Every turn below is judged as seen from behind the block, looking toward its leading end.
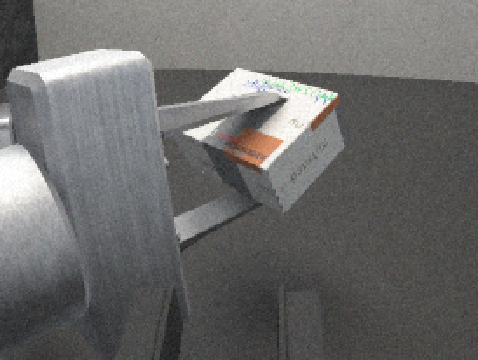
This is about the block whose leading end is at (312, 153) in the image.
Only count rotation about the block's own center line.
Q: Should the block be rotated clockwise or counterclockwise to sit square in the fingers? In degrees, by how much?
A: 24° counterclockwise
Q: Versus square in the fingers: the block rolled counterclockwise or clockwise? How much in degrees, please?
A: 24° clockwise
